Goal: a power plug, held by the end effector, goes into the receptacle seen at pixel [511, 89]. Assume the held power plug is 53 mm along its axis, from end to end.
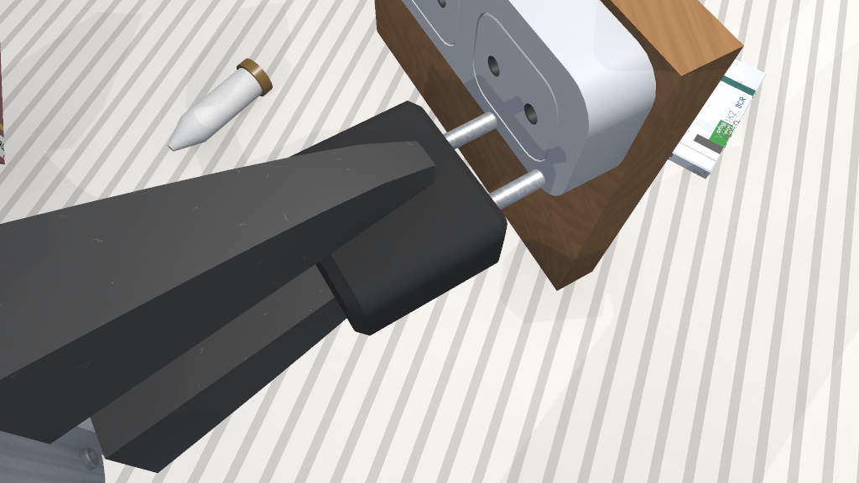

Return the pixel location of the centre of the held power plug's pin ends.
(516, 147)
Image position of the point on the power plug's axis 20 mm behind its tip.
(443, 185)
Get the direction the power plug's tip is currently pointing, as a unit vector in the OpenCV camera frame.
[0.85, -0.47, 0.24]
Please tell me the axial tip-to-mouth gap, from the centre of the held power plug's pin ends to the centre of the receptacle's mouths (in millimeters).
17.2
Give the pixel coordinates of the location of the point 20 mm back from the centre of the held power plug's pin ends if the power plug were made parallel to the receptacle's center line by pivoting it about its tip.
(442, 183)
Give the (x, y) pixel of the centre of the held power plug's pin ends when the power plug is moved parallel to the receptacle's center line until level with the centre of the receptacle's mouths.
(577, 118)
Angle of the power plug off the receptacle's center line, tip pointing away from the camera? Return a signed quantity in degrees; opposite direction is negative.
1
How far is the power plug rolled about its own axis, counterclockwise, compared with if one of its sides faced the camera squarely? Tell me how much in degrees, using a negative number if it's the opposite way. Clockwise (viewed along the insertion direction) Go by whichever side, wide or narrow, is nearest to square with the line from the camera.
27
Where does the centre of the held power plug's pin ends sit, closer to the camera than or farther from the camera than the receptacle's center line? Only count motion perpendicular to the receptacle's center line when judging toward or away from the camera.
closer
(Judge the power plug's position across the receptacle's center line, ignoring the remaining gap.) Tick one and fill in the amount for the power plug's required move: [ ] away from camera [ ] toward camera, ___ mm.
Away from camera, 26.1 mm
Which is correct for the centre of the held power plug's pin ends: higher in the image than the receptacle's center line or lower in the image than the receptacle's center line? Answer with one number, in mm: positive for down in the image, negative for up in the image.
13.6
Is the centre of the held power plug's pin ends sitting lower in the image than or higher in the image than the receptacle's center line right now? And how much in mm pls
13.6 mm lower
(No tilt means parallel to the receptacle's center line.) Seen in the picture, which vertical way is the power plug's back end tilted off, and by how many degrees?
Down, 2°
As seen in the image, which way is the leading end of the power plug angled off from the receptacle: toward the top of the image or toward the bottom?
top
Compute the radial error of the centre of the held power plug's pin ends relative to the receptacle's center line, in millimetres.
29.4
